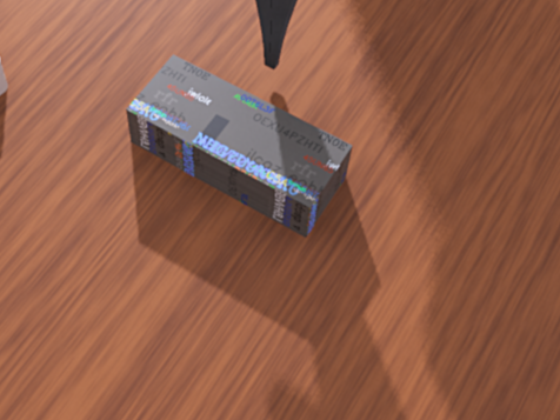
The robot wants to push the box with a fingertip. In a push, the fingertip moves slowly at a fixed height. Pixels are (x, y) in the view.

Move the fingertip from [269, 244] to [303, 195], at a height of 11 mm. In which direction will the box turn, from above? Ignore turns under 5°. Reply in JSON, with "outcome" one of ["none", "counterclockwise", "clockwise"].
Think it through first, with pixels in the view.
In the view, it goes mostly up.
The center of mass is at [237, 143].
The push's line passes right of the center of mass.
Pushing up, right of the center of mass, turns it counterclockwise.
Answer: {"outcome": "counterclockwise"}
